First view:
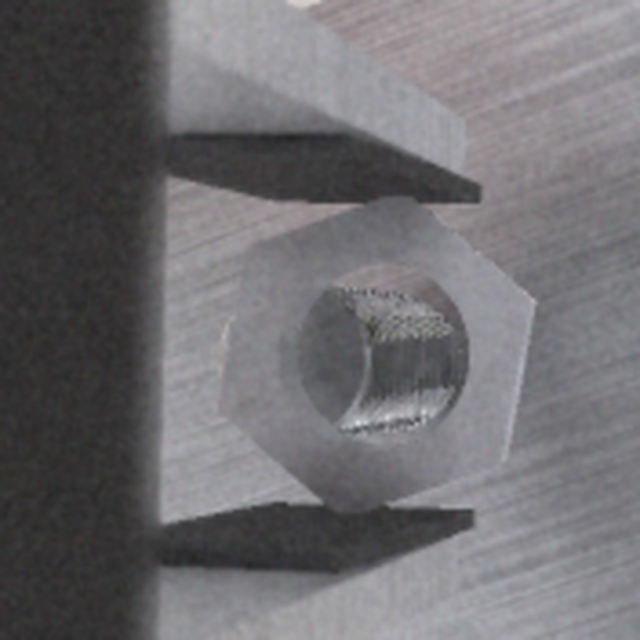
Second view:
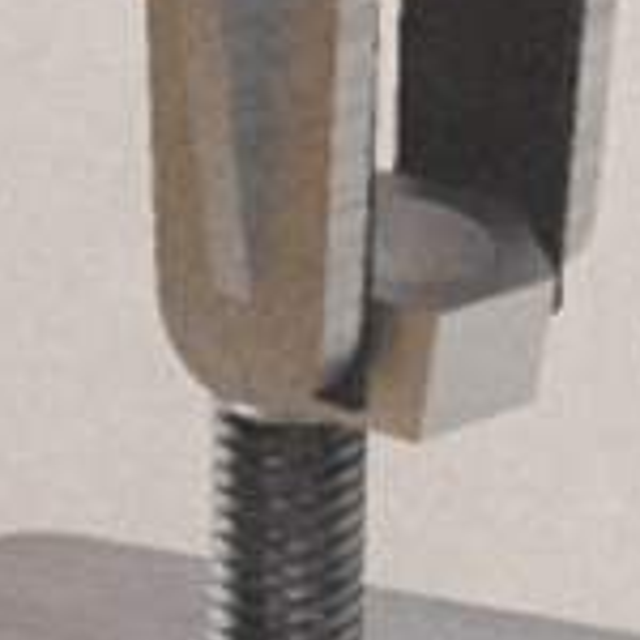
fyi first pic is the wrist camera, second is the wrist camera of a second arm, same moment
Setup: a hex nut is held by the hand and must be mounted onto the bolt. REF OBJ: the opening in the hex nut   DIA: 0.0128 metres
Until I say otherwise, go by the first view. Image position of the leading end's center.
[387, 354]
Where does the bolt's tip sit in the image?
[292, 362]
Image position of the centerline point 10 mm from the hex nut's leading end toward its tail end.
[373, 354]
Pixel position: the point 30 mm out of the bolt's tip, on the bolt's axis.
[159, 361]
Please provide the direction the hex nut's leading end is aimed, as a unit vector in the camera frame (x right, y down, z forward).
[0.10, -0.01, 1.00]
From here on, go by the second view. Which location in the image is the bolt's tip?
[289, 381]
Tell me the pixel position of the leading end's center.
[383, 364]
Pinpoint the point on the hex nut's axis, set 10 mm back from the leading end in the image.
[402, 239]
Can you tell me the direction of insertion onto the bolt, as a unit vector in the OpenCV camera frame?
[0.01, 0.93, 0.38]
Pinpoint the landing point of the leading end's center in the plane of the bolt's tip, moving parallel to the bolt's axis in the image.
[381, 408]
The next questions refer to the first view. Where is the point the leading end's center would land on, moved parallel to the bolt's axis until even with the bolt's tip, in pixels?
[398, 354]
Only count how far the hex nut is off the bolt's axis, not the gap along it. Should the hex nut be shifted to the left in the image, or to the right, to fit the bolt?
It should be shifted to the left.
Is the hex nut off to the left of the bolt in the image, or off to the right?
It's off to the right.
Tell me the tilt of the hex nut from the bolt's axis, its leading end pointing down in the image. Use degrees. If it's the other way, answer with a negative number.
0
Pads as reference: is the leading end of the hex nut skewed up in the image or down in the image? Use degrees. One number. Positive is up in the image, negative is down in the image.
0
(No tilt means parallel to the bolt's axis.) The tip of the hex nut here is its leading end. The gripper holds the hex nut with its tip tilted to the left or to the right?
The tip is tilted to the left.
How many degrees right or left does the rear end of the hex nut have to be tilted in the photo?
8° left.
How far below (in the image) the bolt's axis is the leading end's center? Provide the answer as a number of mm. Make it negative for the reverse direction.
-1
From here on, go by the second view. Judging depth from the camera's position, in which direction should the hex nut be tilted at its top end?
Away from the camera's position
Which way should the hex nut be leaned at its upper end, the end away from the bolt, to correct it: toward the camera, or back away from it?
Back away from it
